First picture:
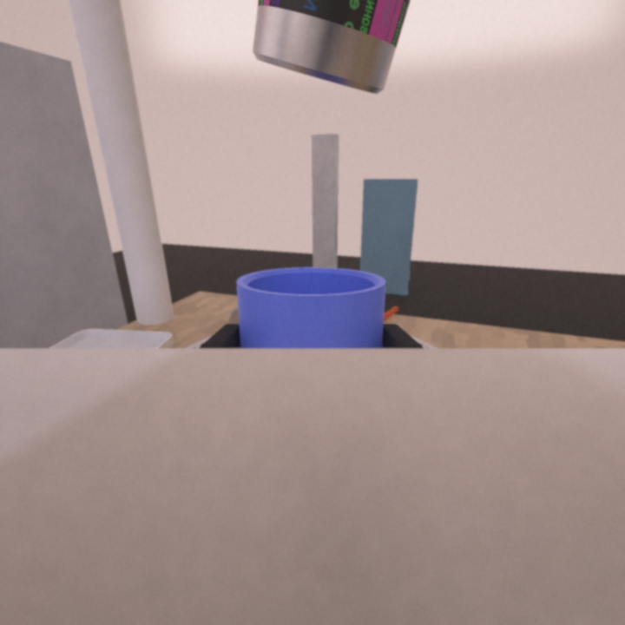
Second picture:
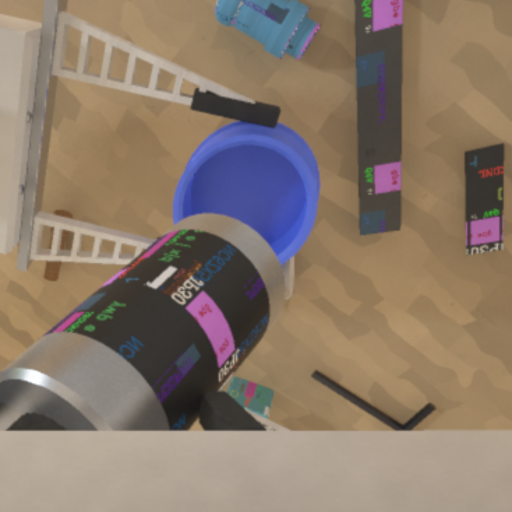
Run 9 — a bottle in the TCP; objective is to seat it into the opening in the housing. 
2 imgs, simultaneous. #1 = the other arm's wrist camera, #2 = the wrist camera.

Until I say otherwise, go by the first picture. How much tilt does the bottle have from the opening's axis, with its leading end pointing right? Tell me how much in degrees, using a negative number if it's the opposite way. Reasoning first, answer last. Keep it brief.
Leading end at (318, 77)
10 mm back along its center line: (324, 45)
If it were straight, that would be at (318, 46)
The difference has a component of 6.3 px right
At about 2.7 px/mm, that's 6.3 / 2.7 = 2.3 mm
Its back end leans asin(2.3 / 10) = 13° that way, so its leading end points left
Final answer: -13

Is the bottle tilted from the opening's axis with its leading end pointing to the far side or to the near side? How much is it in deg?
Far side, 17°

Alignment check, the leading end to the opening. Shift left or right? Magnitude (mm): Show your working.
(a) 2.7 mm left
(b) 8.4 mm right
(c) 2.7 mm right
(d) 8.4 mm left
Leading end at (318, 77), opening at (311, 279)
Gap along the axis ≈ 78.3 mm
Pushed straight in, it lands at (317, 279)
Its miss has a component of 6.0 px right
Scale that way ≈ 2.24 px/mm
Offset = 6.0 / 2.24 = 2.7 mm
Final answer: a
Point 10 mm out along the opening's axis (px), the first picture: (311, 256)
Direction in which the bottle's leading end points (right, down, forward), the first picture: [-0.23, 0.80, 0.55]
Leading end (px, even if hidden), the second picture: (220, 278)
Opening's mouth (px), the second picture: (242, 210)
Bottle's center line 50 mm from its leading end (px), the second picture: (147, 352)
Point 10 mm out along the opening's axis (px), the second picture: (240, 216)
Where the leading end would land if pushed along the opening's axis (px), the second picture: (239, 215)

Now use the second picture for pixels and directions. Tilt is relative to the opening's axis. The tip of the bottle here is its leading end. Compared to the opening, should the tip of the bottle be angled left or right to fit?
Left.

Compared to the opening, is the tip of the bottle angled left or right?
Right.
